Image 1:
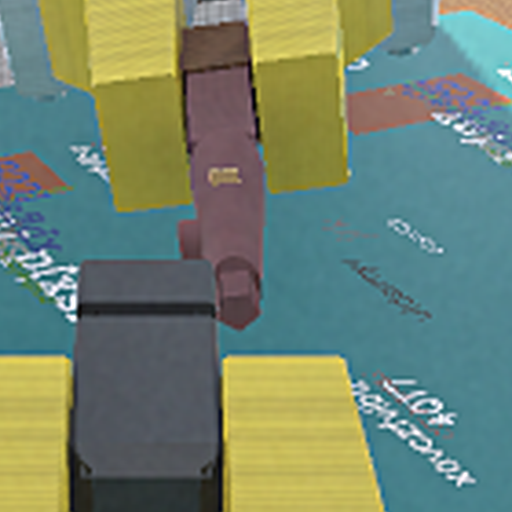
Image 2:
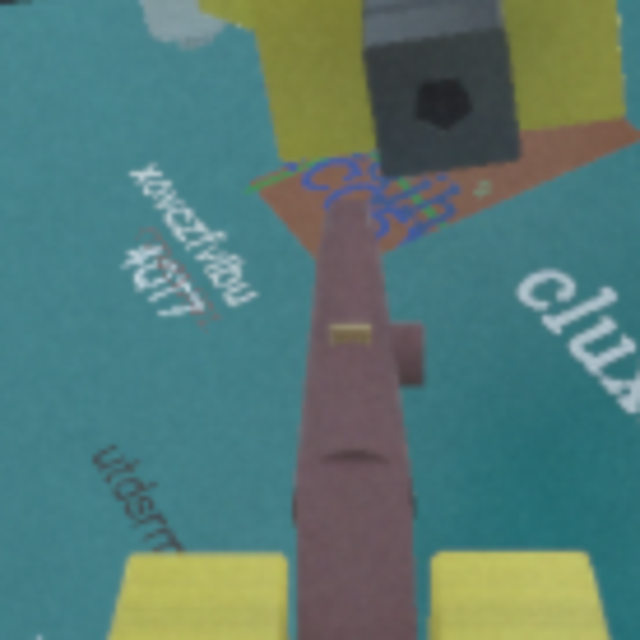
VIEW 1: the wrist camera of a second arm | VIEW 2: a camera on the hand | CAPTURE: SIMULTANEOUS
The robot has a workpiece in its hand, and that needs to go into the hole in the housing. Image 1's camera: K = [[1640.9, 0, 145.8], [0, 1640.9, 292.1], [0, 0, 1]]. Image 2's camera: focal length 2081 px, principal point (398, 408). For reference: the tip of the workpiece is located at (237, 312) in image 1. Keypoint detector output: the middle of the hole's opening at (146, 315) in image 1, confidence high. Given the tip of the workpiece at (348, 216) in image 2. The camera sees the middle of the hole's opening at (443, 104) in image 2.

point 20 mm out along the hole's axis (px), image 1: (146, 184)
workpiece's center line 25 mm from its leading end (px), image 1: (229, 200)
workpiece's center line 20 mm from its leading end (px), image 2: (351, 396)
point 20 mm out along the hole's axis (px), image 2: (453, 228)
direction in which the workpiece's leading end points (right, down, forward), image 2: [-0.03, -0.69, 0.72]
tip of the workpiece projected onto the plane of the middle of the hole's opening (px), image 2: (348, 175)
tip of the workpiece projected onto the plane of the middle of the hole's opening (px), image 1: (241, 360)
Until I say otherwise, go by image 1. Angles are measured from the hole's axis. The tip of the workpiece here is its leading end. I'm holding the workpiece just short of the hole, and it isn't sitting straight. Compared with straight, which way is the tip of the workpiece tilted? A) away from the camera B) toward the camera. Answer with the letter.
B
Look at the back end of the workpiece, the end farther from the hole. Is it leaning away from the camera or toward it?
Away
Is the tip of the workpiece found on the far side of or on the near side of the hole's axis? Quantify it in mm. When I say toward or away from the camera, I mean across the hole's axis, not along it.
far side, 5.3 mm
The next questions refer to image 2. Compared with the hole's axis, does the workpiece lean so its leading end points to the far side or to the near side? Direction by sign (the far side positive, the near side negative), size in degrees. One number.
-10
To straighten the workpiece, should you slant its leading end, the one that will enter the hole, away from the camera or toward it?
away
